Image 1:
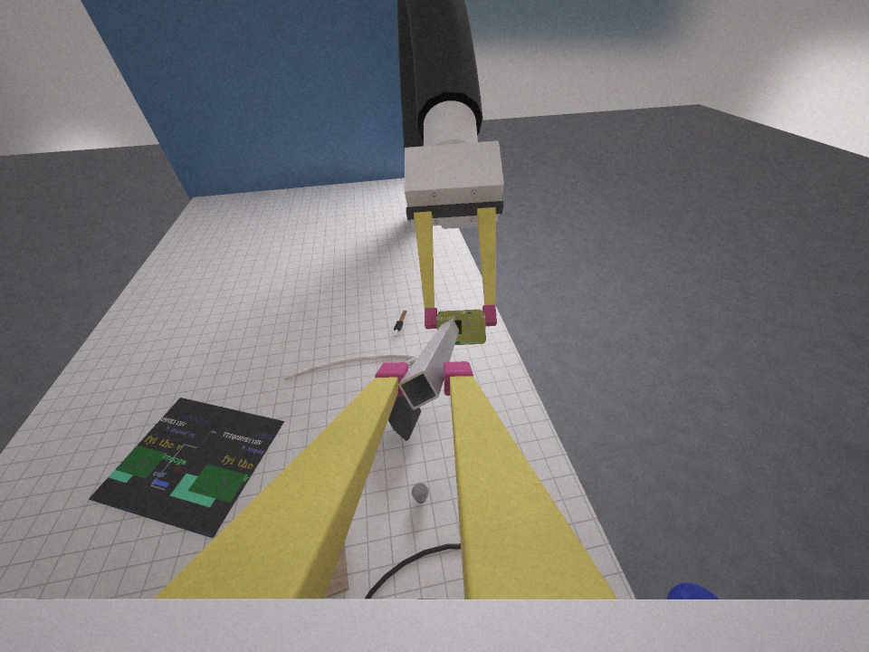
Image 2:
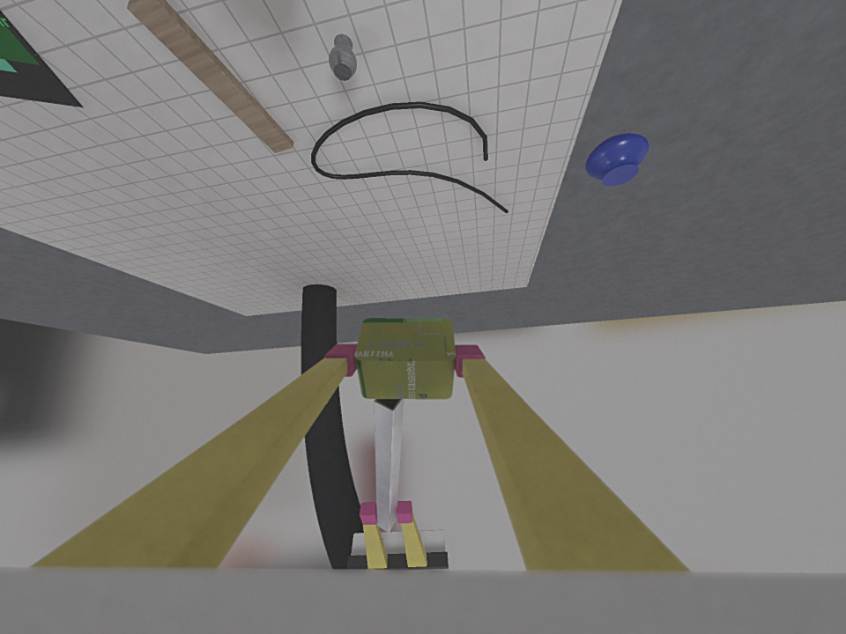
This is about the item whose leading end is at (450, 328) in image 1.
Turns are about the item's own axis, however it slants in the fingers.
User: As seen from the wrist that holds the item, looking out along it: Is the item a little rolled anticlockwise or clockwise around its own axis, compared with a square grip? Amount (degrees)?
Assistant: 29° anticlockwise

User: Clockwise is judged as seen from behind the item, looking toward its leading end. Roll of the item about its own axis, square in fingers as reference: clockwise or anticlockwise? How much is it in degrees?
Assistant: 29° anticlockwise

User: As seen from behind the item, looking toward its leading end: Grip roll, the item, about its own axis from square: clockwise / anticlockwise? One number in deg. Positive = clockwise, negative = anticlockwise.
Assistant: -29
